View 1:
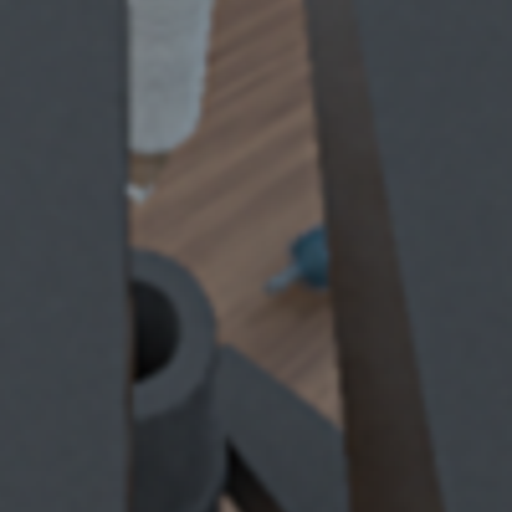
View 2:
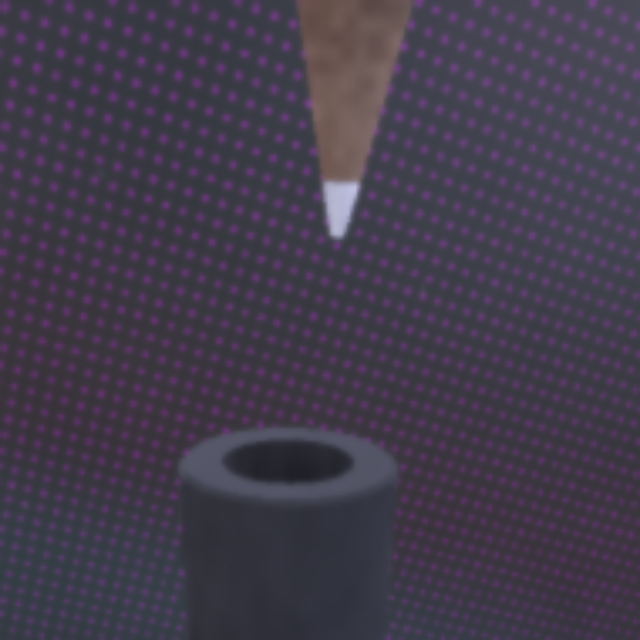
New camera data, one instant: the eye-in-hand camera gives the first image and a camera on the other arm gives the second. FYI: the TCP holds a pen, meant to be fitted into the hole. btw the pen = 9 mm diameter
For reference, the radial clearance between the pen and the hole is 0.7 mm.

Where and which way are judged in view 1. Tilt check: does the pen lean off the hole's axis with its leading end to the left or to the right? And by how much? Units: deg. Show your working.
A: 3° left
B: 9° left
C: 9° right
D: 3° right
Leading end at (139, 198)
20 mm back along its center line: (151, 65)
If it were straight, that would be at (140, 65)
The difference has a component of 10.9 px to the right
At about 11.83 px/mm, that's 10.9 / 11.83 = 0.9 mm
Its rear end leans asin(0.9 / 20) = 3° that way, so its leading end points to the left
Answer: A
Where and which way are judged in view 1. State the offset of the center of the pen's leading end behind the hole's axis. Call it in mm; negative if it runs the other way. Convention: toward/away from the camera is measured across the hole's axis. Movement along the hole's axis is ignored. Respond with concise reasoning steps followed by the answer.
View 1: leading end at (139, 198), hole at (127, 330)
View 2: leading end at (337, 235), hole at (288, 460)
Let g be the gap along the axis, d the offset away from view 1's camera, and s the offset to the right in view 1
s ≈ 1.2 mm
In view 1 it looks 10.9 mm out along the axis: 0.46 g + 0.89 d - 0.01 s = 10.9
In view 2 it looks 15.7 mm out along the axis: 0.95 g + 0.27 d - 0.18 s = 15.7
Solving: g = 15.6 mm, d = 4.2 mm
Answer: 4.2
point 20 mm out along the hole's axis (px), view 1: (126, 213)
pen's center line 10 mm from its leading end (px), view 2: (349, 71)
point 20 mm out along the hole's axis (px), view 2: (292, 171)
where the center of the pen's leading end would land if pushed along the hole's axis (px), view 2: (329, 449)
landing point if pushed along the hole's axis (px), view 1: (139, 288)
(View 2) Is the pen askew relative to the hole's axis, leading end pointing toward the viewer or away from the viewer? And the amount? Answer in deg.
1° away
